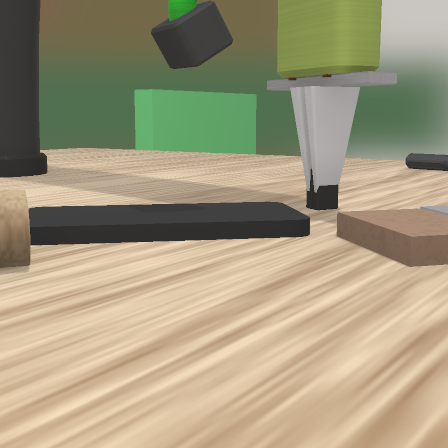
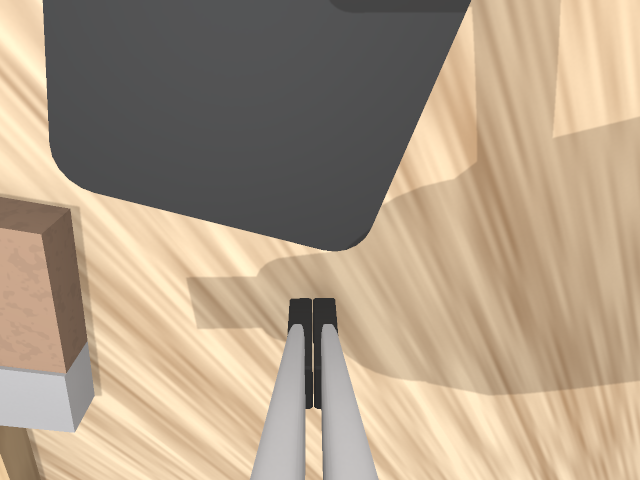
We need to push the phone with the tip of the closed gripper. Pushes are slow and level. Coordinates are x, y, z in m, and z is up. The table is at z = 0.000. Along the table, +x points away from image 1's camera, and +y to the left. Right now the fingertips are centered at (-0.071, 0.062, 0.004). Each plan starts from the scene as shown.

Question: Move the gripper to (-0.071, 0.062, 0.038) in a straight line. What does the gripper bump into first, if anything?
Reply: Nothing

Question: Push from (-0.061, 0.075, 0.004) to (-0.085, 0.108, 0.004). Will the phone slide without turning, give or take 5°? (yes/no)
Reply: yes

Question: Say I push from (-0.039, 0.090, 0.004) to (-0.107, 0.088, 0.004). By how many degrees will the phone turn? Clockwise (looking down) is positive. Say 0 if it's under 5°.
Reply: 22

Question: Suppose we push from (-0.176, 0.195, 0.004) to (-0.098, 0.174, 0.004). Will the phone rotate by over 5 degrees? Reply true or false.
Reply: true

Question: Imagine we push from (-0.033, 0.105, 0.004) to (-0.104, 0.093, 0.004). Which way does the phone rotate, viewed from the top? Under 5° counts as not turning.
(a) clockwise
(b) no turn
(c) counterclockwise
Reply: a

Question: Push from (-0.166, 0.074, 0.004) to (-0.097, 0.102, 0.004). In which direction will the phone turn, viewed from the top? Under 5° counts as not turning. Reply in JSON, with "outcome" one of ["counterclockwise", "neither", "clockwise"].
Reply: {"outcome": "counterclockwise"}

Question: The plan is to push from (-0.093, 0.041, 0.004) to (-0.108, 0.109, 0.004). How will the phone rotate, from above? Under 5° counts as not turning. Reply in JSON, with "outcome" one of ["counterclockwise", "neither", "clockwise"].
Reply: {"outcome": "neither"}

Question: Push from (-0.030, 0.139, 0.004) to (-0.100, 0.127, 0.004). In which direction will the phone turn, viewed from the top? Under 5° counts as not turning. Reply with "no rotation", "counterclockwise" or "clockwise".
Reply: clockwise
